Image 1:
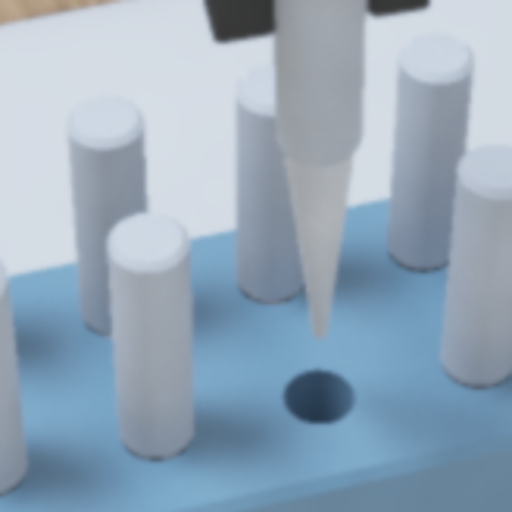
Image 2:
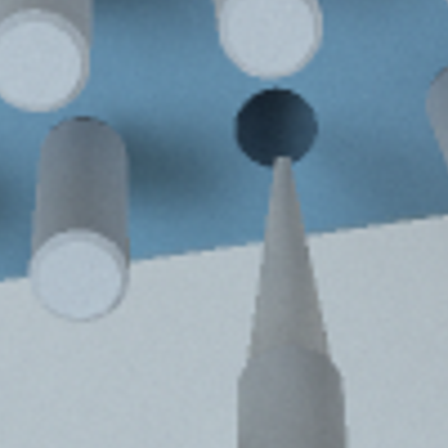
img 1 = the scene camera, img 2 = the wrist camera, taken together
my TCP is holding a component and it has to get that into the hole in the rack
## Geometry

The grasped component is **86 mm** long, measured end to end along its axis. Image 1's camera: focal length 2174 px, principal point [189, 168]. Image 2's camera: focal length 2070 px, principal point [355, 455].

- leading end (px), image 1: [320, 333]
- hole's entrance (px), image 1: [319, 396]
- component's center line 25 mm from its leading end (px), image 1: [319, 233]
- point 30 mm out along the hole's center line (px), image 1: [324, 253]
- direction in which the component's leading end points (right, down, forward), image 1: [0.05, 0.60, 0.80]
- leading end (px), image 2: [282, 162]
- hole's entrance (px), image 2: [276, 128]
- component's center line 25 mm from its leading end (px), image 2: [286, 273]
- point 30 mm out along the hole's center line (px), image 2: [294, 214]
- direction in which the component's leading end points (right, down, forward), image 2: [-0.04, -0.61, 0.79]
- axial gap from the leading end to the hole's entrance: 13.5 mm
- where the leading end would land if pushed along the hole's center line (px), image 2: [275, 126]
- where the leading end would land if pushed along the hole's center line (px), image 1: [317, 395]
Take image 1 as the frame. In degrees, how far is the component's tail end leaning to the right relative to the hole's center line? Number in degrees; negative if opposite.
-1
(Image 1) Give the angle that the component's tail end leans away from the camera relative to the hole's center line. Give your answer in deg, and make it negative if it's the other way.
-10
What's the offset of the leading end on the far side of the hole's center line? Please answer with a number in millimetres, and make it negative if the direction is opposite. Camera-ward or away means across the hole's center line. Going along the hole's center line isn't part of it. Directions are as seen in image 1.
0.2
